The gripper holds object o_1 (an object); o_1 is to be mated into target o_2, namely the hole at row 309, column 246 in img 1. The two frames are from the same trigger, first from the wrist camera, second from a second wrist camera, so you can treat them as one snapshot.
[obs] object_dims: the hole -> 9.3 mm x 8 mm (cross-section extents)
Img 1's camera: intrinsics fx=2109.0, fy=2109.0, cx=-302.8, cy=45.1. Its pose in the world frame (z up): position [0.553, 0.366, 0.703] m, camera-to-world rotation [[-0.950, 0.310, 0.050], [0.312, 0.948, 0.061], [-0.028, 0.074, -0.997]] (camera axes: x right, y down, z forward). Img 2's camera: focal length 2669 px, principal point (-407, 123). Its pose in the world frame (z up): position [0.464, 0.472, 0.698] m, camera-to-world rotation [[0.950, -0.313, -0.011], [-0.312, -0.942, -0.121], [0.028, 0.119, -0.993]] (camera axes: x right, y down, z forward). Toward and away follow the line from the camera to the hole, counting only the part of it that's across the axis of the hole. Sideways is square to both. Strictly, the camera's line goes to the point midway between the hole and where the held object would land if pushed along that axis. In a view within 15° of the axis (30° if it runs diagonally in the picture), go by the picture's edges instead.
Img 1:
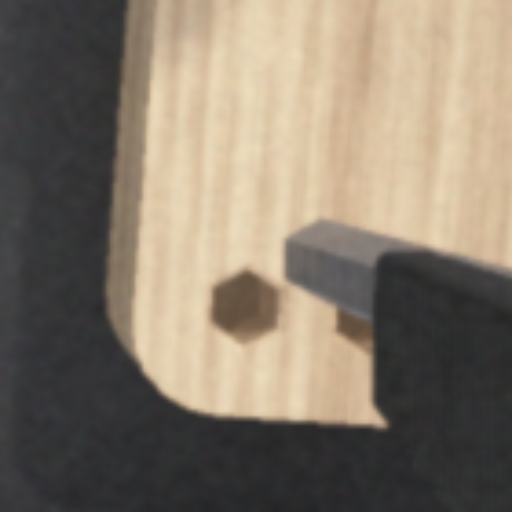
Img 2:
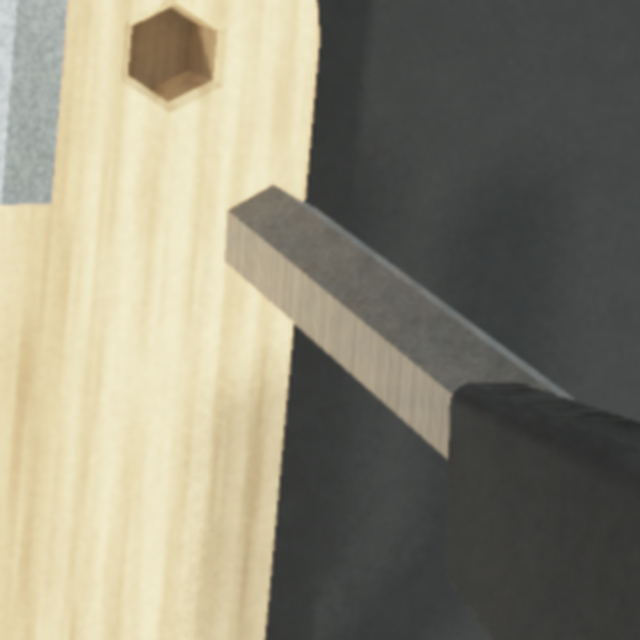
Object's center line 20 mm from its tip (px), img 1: (368, 275)
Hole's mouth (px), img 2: (174, 53)
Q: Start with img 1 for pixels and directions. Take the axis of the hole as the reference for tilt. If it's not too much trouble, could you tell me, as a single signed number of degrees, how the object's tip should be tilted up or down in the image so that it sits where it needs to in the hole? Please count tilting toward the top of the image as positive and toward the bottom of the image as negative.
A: +5.4°
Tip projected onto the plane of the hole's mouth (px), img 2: (172, 178)
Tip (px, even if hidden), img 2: (268, 233)
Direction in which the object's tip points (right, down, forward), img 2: [-0.06, -0.21, 0.98]
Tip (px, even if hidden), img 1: (319, 258)
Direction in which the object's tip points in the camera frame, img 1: [0.06, 0.02, 1.00]
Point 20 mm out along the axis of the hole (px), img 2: (232, 75)
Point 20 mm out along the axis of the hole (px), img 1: (289, 345)
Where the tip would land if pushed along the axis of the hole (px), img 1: (247, 211)
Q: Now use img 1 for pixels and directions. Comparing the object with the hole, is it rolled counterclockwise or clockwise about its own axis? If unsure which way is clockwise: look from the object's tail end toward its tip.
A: Counterclockwise
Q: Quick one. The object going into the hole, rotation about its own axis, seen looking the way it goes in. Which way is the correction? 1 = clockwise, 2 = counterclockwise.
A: 1
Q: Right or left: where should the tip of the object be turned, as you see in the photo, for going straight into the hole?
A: left
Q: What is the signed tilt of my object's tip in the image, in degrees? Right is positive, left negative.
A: 2.1°
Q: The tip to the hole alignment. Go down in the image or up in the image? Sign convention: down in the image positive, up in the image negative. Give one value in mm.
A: 11.6
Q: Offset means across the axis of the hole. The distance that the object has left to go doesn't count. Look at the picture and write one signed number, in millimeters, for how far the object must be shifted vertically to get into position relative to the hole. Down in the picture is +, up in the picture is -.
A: +11.6 mm
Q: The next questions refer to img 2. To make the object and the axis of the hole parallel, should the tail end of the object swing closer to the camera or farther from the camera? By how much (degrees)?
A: Closer, 4.2 deg
